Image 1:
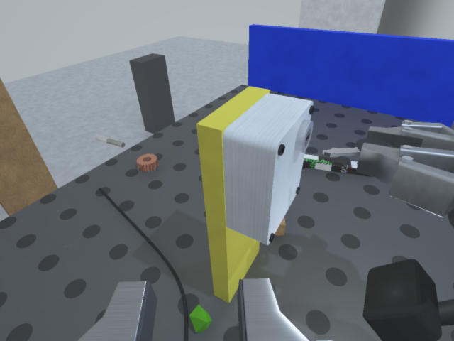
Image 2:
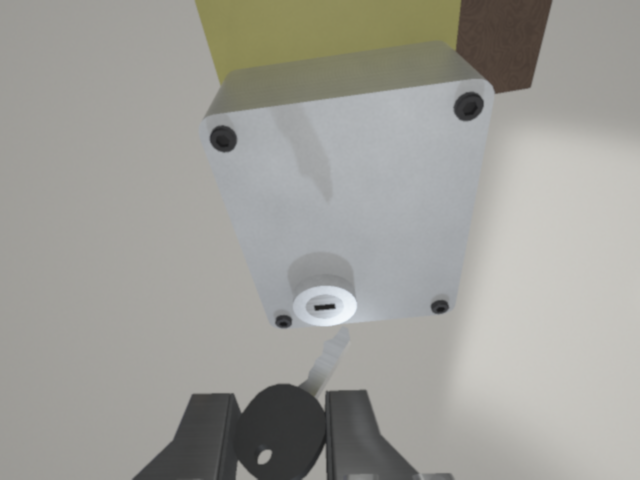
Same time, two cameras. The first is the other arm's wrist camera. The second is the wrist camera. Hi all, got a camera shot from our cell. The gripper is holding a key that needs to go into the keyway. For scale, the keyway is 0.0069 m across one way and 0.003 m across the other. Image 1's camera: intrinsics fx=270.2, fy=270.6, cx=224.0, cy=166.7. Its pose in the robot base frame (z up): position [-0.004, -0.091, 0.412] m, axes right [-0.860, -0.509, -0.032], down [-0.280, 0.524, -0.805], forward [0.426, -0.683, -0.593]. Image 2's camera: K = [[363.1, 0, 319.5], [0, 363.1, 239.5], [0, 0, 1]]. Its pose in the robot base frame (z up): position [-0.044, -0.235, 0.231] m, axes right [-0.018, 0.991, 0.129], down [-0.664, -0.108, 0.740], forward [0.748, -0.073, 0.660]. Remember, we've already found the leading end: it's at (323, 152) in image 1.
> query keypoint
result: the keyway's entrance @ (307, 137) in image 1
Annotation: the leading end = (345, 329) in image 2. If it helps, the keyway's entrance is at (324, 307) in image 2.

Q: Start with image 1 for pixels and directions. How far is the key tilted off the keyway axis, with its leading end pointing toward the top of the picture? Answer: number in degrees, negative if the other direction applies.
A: -17
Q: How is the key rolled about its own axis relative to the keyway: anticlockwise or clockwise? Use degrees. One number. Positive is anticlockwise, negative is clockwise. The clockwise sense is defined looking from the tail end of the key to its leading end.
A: 2
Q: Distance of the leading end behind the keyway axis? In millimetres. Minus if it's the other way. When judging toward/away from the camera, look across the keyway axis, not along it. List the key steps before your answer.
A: Image 1: leading end at (323, 152), keyway at (307, 137)
Image 2: leading end at (345, 329), keyway at (324, 307)
Let g be the gap along the axis, d the offset away from image 1's camera, and s the offset downward in image 1
s ≈ 6.9 mm
In image 1 it looks 11.2 mm out along the axis: 0.98 g + 0.18 d = 11.2
In image 2 it looks 5.8 mm across the axis (right is positive): -0.9 d + 0.43 s = 5.8
Solving: g = 12.0 mm, d = -3.1 mm
Final answer: -3.1
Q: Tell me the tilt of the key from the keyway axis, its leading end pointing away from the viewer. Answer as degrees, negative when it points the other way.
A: -29
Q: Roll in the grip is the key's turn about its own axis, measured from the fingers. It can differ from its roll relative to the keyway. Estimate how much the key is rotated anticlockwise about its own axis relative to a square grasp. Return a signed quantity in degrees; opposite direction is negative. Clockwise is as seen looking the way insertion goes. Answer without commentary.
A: 11
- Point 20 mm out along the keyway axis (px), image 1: (340, 145)
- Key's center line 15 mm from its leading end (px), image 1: (347, 151)
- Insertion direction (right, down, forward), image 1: [-0.86, -0.28, 0.43]
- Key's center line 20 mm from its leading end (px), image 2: (307, 389)
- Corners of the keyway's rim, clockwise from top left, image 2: (313, 305), (335, 303), (336, 308), (314, 310)
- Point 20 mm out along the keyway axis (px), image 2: (326, 364)
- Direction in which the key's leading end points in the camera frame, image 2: [0.53, -0.62, 0.58]
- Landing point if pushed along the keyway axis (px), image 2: (343, 296)
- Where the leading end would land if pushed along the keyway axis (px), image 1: (303, 147)
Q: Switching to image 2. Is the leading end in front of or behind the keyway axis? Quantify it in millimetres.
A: 4.7 mm in front
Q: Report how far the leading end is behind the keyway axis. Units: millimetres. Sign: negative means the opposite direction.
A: -4.7
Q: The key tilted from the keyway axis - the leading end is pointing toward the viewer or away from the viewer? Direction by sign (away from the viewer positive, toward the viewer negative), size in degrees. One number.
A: -3
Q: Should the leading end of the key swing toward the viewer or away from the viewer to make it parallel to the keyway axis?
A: Away
